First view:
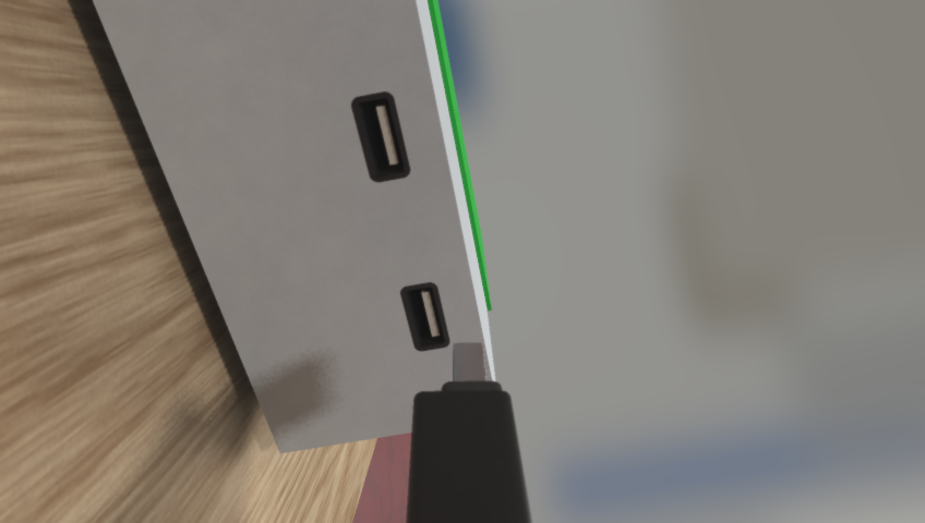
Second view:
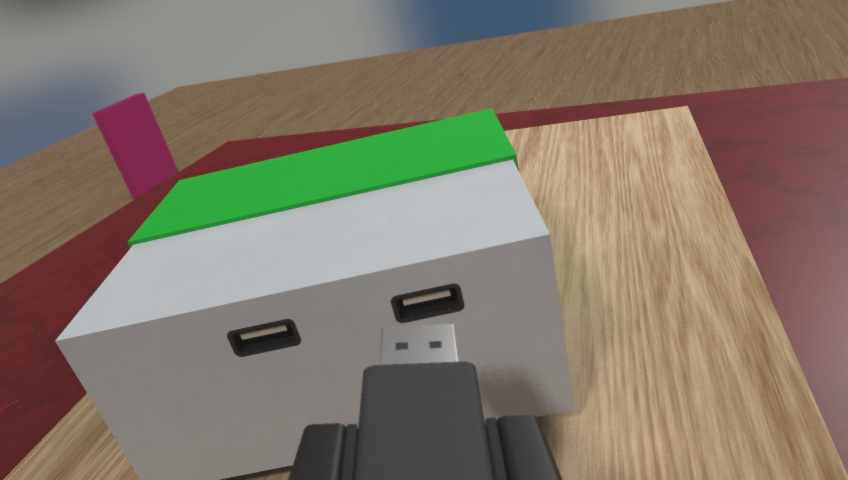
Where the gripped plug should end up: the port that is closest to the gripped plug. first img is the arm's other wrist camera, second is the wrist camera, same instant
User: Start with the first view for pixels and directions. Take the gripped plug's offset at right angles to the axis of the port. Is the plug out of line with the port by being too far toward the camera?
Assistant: Yes
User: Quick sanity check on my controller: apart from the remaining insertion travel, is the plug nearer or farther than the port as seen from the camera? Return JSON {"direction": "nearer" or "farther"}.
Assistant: {"direction": "nearer"}
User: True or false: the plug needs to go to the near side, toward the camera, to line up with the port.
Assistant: False
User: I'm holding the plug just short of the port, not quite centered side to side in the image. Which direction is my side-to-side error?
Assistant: Rightward.
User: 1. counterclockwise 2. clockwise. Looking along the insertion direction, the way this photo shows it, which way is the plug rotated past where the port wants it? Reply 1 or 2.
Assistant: 2
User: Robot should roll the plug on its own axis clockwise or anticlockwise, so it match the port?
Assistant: anticlockwise
